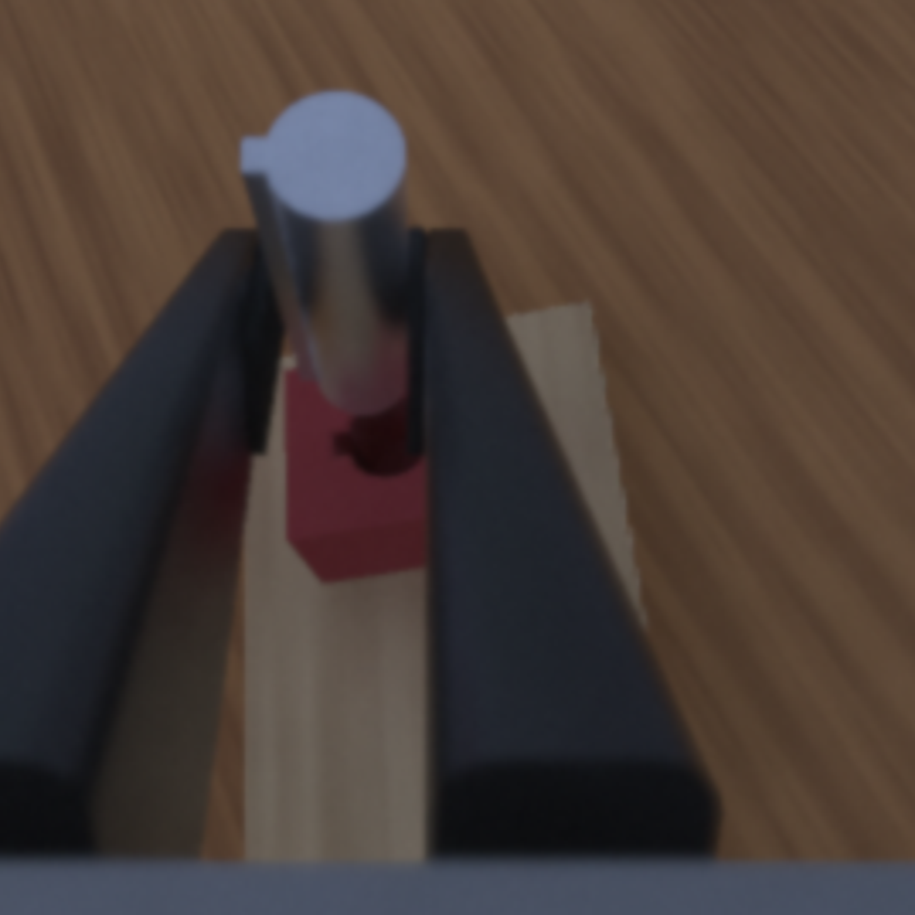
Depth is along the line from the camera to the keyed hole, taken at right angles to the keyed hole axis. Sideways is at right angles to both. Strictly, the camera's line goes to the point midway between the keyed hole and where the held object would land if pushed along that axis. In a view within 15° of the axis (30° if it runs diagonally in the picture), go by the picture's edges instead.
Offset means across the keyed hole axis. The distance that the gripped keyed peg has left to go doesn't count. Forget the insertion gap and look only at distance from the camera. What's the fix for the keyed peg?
Move it away from the camera.
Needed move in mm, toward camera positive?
-1.5 mm
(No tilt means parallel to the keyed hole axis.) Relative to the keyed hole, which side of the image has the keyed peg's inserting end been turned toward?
Left
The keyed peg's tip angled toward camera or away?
away
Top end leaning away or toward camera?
toward
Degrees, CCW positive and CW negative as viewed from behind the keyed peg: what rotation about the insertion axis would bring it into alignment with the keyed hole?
6°
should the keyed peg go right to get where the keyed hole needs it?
no
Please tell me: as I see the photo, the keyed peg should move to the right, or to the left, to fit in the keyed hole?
To the left
